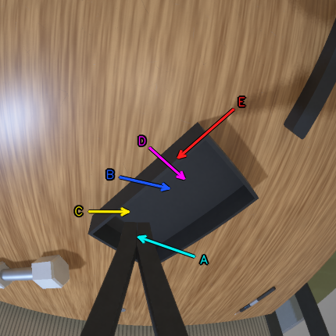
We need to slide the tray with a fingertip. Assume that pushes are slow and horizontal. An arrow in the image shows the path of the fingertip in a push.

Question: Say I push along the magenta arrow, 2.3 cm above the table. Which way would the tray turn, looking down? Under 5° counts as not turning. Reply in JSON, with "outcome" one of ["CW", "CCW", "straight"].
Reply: {"outcome": "CW"}
